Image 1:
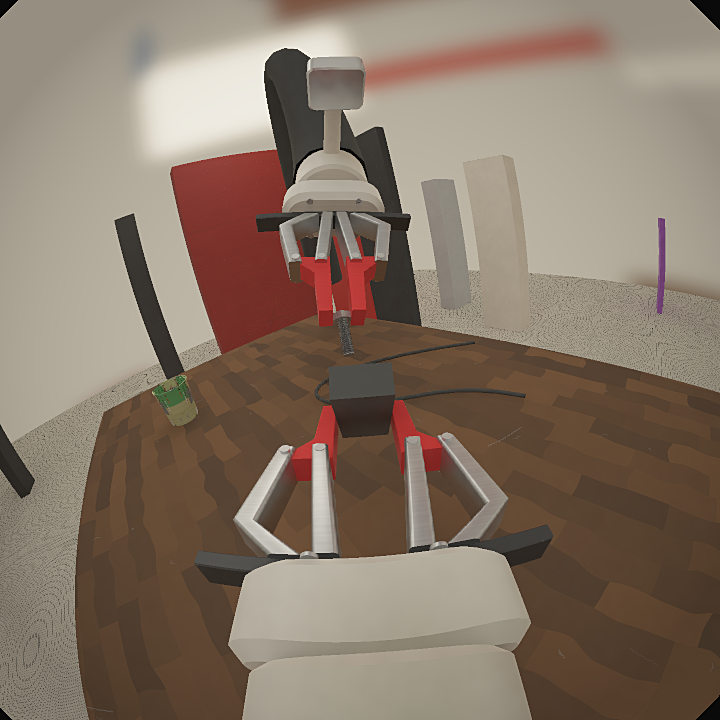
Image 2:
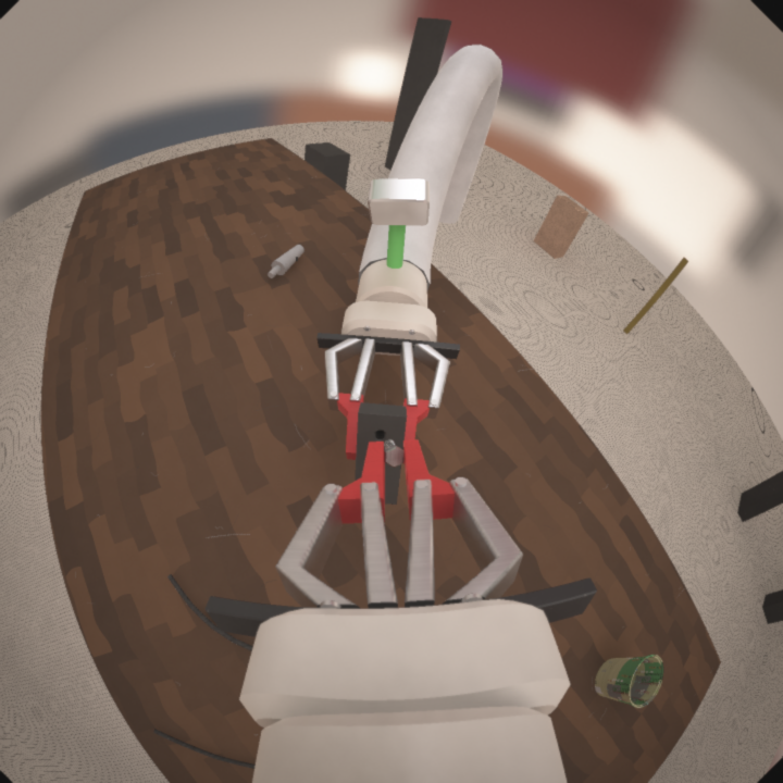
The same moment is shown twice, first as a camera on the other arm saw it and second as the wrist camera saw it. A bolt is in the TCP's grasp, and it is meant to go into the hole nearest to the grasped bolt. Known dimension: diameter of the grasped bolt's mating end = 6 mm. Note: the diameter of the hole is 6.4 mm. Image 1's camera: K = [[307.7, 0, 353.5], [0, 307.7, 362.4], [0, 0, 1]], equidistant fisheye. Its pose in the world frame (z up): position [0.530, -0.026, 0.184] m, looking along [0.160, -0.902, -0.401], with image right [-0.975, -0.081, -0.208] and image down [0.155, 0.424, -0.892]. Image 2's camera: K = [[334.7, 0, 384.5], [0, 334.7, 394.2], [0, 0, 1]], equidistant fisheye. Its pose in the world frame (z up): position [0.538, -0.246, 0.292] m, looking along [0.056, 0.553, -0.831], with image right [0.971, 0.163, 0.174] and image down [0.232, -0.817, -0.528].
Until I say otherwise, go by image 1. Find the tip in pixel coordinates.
[349, 355]
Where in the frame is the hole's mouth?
[362, 377]
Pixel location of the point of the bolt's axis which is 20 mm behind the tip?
[342, 319]
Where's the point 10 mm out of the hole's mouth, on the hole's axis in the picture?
[360, 359]
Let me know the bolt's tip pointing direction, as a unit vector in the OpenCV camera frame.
[0.18, 0.94, -0.28]
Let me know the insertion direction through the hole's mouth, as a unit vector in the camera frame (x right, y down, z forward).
[0.06, 0.87, -0.48]
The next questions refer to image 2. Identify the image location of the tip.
[389, 444]
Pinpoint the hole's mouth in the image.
[379, 435]
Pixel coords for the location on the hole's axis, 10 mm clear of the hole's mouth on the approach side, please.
[379, 443]
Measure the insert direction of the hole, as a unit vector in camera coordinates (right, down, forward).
[0.03, -0.34, 0.94]
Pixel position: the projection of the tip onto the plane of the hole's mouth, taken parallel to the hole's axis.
[389, 434]
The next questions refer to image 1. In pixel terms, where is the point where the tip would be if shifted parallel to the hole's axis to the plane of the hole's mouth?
[350, 377]
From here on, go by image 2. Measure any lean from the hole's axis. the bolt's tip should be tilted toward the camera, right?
yes
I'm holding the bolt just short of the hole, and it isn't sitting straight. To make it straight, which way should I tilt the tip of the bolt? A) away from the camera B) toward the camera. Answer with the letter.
B
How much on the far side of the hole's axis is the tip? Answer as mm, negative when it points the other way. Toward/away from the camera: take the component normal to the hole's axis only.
-1
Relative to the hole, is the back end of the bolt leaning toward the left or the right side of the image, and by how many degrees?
Toward the right side, 7 degrees
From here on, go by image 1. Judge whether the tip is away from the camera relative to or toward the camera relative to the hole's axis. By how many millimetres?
Toward, 1 mm
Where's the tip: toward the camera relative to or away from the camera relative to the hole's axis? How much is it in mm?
Toward, 1 mm
